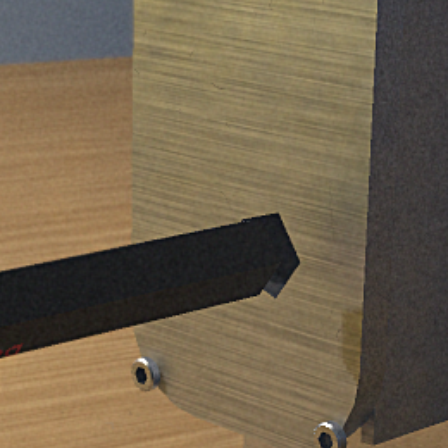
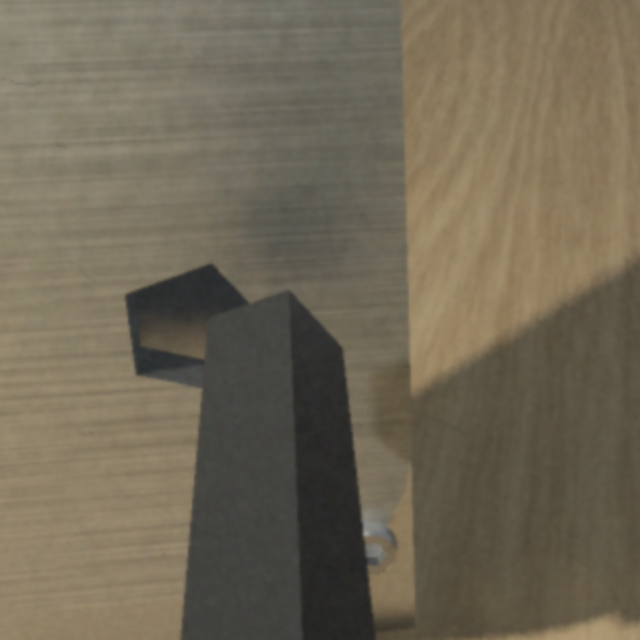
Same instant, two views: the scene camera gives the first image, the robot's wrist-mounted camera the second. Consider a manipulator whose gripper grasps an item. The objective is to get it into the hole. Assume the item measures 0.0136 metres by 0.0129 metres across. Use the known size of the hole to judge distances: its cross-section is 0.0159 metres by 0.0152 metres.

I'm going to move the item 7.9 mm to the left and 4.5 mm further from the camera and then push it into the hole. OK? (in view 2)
Yes. It's already straight, so go ahead.

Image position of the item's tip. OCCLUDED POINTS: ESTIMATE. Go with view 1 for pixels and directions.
(253, 254)

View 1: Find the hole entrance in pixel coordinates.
(266, 253)

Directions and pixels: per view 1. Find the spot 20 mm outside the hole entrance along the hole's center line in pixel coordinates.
(185, 271)

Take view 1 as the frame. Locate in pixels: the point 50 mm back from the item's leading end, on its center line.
(23, 305)

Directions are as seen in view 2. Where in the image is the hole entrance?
(194, 331)

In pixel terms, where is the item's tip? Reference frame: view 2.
(271, 349)

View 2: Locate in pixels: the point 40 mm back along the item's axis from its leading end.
(273, 605)

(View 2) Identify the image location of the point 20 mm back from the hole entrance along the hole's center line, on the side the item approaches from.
(184, 426)

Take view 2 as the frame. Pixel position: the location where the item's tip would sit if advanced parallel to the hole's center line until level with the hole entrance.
(270, 297)

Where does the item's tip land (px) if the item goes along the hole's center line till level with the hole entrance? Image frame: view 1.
(301, 243)
